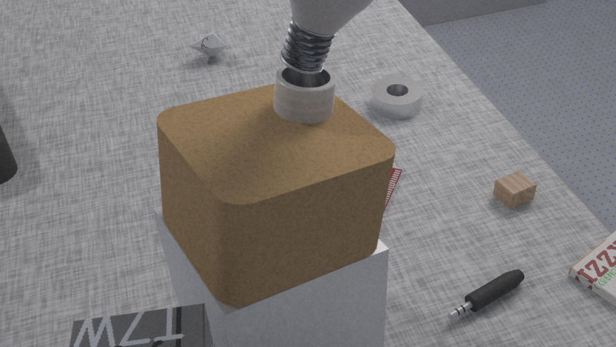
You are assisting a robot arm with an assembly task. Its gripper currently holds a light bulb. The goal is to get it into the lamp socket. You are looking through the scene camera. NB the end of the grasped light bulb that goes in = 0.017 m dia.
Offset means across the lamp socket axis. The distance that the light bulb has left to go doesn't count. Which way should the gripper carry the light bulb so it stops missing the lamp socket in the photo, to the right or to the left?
It should carry it to the right.
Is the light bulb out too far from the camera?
Yes
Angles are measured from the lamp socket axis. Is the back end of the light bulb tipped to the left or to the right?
right
